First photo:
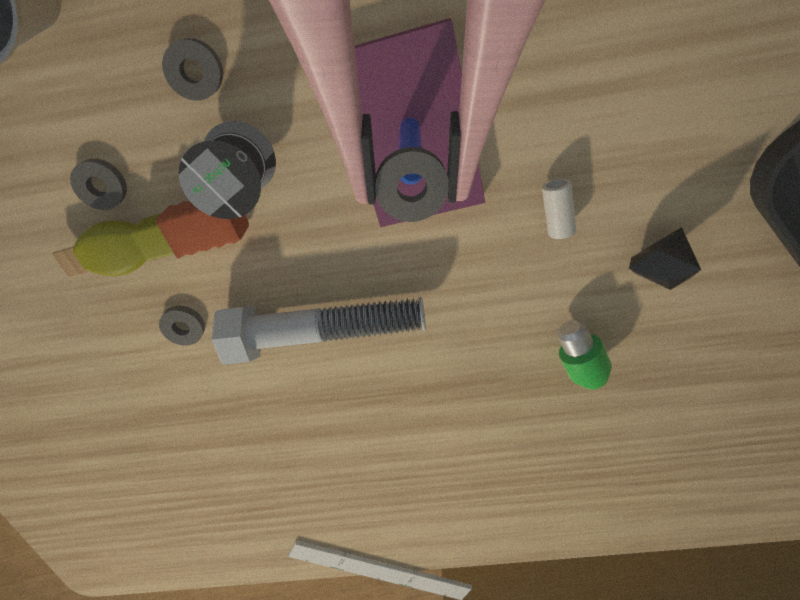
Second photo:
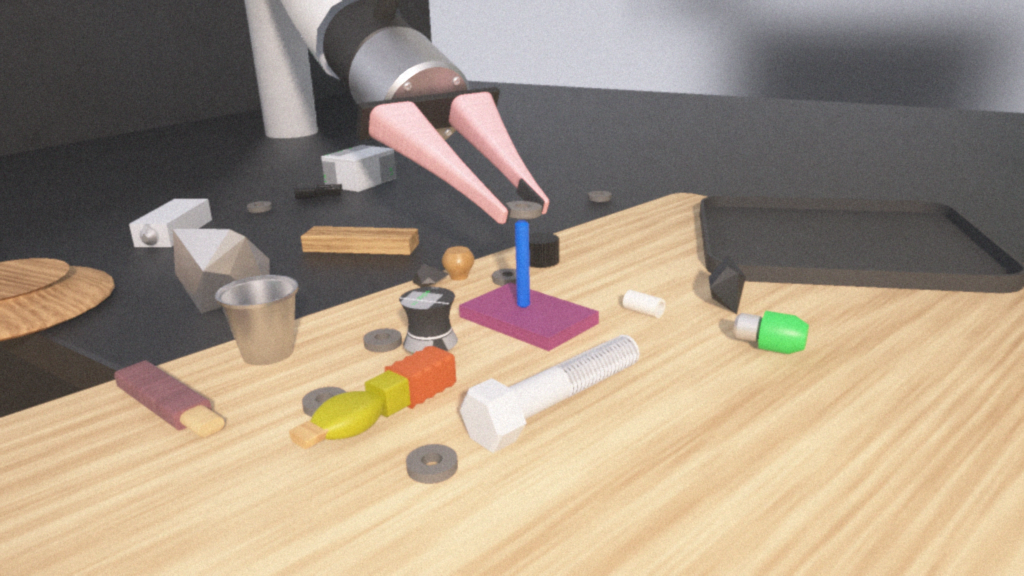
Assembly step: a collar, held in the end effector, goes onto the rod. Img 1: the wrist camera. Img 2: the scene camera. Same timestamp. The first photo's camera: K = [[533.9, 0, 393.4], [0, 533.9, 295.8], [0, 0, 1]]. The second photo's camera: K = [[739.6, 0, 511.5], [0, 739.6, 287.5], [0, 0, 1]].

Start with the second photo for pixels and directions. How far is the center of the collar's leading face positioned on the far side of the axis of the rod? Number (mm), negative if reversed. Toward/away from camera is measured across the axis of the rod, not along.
-0.8

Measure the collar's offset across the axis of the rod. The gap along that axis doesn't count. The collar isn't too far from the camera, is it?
No, it isn't.

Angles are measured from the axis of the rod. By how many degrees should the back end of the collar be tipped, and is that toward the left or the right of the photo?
3°, toward the left.

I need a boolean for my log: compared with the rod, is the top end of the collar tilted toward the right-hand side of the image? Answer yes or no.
yes

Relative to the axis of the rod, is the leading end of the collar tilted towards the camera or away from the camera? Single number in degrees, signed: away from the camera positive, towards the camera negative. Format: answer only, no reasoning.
-2
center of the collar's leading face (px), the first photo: (411, 182)
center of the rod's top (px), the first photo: (410, 173)
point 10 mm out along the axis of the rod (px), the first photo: (411, 186)
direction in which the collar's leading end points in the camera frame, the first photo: [-0.04, -0.54, 0.84]
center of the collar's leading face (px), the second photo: (522, 214)
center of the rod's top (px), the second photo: (521, 221)
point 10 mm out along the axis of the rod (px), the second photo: (521, 203)
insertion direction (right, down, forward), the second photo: [0.03, 0.92, 0.38]
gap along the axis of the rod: 4.3 mm
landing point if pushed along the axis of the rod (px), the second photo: (522, 221)
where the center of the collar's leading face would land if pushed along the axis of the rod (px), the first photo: (410, 177)

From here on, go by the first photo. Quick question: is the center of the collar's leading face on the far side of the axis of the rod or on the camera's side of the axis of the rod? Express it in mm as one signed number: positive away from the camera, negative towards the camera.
1.0
